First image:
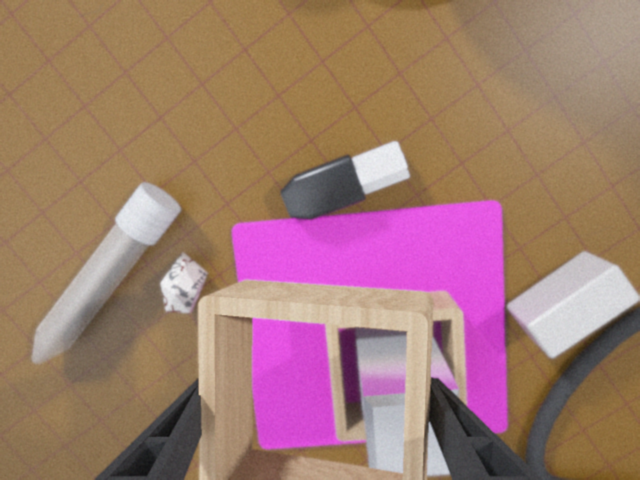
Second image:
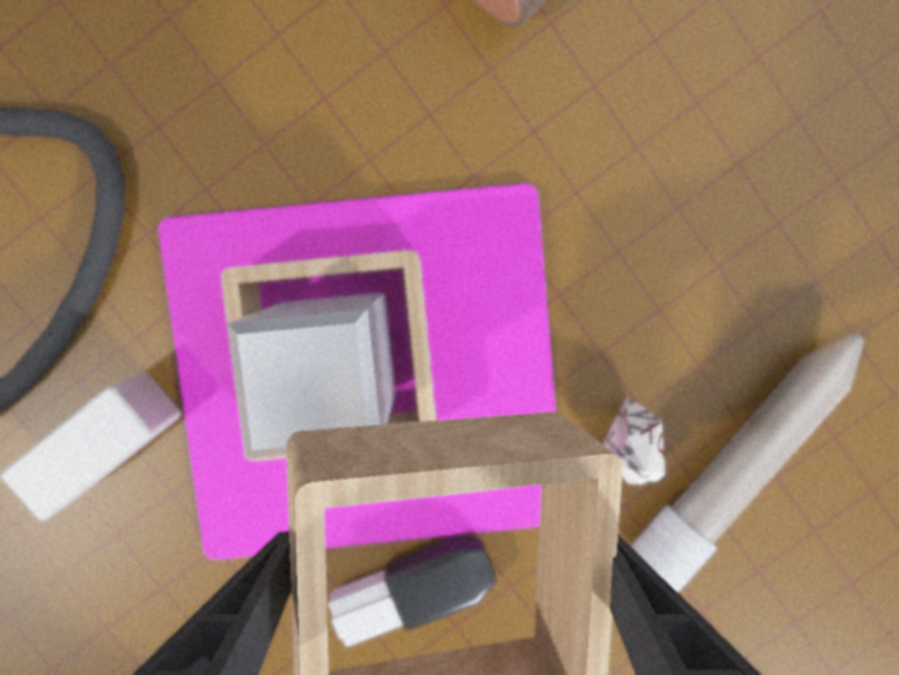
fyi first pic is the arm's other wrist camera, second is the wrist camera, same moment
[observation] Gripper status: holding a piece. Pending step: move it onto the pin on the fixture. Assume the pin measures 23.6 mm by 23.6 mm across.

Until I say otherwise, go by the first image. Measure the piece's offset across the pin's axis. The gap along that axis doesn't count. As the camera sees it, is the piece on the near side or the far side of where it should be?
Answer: the near side

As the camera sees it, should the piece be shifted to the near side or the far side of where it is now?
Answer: the far side

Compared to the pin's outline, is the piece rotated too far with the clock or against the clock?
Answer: with

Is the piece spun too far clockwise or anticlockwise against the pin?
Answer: clockwise

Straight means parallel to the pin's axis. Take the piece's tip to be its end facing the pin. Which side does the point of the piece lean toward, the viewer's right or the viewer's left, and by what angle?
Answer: The viewer's right, 13°

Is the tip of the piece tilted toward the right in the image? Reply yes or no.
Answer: yes

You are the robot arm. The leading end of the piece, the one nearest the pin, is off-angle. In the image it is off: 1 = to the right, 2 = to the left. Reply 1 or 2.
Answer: 1

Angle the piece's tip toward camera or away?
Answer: toward

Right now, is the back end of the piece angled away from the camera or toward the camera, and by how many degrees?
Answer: Toward the camera, 8 degrees

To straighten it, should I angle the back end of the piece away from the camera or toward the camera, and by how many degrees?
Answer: Away from the camera, 8 degrees

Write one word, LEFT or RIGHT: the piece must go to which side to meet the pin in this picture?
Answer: RIGHT

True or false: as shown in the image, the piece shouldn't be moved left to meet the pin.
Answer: True
